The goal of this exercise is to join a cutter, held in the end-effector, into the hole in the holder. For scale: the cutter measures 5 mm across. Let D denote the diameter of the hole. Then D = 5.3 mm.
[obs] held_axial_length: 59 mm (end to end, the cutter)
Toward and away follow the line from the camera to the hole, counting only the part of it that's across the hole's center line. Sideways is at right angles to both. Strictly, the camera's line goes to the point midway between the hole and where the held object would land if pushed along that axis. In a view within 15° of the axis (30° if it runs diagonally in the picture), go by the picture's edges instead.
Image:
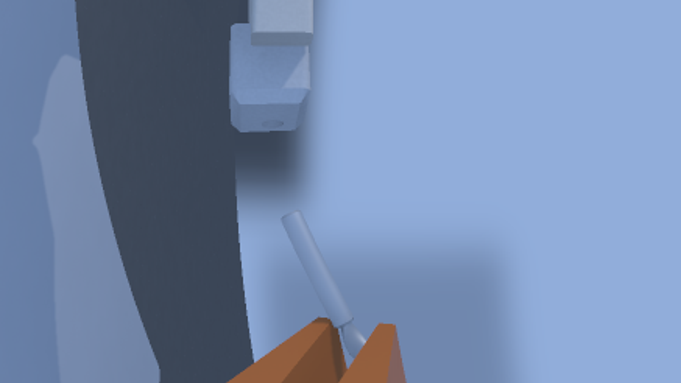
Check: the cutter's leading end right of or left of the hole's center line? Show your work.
Leading end at (289, 213), hole at (272, 124)
Gap along the axis ≈ 21.1 mm
Pushed straight in, it lands at (282, 121)
Its miss has a component of 10.1 px right
Scale that way ≈ 4.25 px/mm
Offset = 10.1 / 4.25 = 2.4 mm
So: Right
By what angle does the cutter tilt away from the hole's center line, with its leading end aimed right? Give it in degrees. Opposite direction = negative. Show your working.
Leading end at (289, 213)
30 mm back along its center line: (353, 338)
If it were straight, that would be at (311, 353)
The difference has a component of 45.0 px right
At about 4.57 px/mm, that's 45.0 / 4.57 = 9.8 mm
Its back end leans asin(9.8 / 30) = 19° that way, so its leading end points left
So: -19
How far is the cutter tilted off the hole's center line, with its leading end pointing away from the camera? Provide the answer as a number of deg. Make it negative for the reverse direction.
-8
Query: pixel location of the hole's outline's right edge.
(283, 123)
